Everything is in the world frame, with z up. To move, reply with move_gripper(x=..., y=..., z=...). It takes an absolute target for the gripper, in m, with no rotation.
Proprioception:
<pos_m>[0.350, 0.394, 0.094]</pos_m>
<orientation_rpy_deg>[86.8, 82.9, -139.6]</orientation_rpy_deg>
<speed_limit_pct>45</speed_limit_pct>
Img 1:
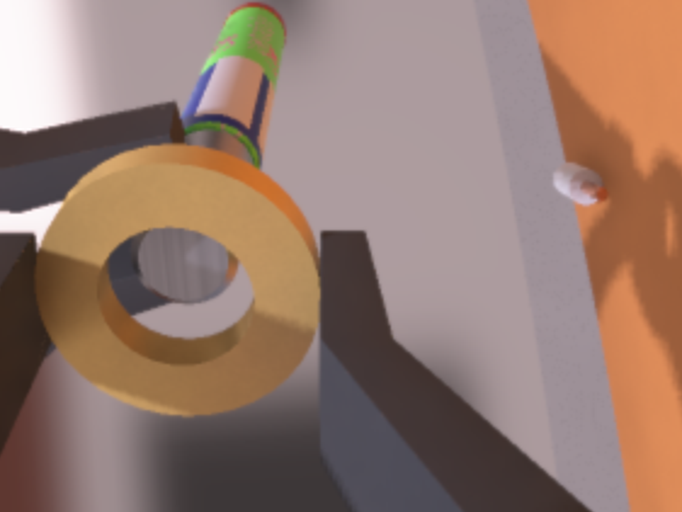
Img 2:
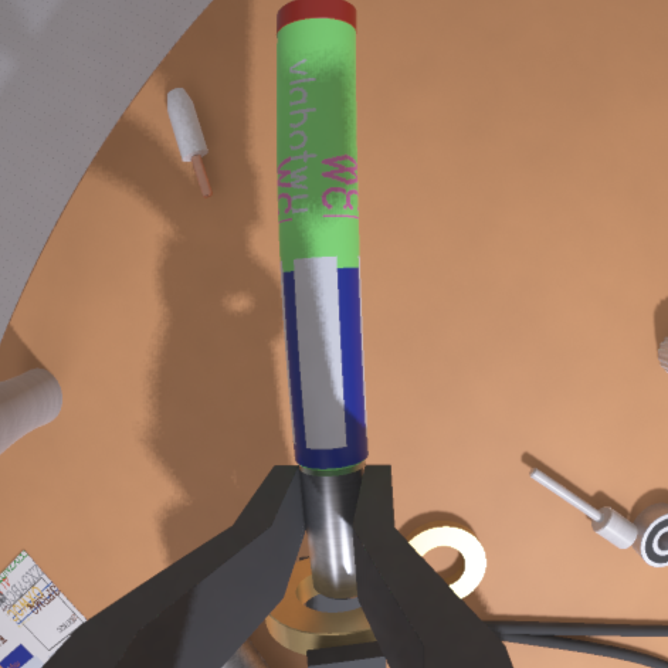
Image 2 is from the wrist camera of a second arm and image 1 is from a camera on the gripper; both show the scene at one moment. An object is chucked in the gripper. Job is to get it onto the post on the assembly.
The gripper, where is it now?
[0.350, 0.394, 0.094]
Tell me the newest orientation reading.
[86.8, 82.9, -139.6]
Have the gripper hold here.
move_gripper(x=0.350, y=0.394, z=0.094)
